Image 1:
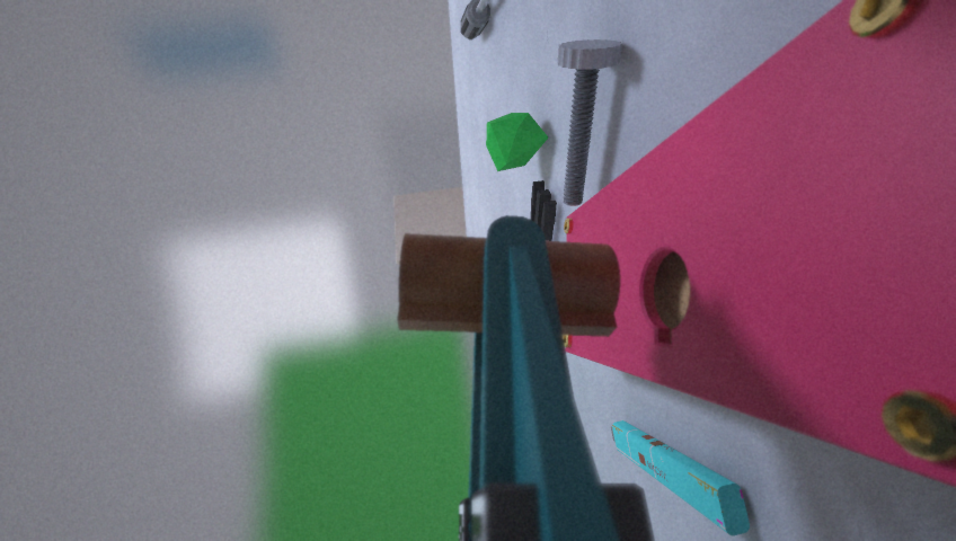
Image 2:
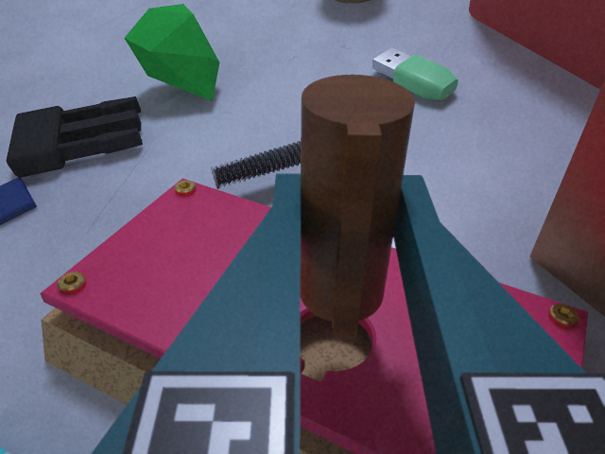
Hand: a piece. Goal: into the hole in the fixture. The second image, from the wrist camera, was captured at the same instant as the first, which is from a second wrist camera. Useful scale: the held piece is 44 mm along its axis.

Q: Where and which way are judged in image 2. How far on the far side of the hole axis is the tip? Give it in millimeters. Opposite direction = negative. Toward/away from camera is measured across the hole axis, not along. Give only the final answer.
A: 0.4

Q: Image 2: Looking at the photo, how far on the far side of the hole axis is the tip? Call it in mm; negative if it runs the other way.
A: 0.4

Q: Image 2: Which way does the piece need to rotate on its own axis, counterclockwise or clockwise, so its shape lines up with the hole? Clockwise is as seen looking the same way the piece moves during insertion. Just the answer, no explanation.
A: clockwise

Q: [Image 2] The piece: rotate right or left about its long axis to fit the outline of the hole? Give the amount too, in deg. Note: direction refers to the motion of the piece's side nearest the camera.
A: left, 27°
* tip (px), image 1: (602, 283)
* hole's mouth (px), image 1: (661, 289)
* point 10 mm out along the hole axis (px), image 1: (619, 287)
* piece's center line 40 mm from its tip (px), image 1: (423, 275)
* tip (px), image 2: (341, 290)
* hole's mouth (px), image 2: (332, 334)
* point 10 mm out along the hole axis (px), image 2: (335, 305)
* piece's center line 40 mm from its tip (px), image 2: (355, 120)
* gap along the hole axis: 14.5 mm
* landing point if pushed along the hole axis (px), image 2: (337, 333)
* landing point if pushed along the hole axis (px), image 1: (663, 286)

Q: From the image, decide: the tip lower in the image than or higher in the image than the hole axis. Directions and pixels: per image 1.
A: higher

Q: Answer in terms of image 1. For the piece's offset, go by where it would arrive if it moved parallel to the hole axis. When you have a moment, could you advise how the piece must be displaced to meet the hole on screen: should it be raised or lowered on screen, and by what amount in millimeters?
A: Lowered, 0.8 mm
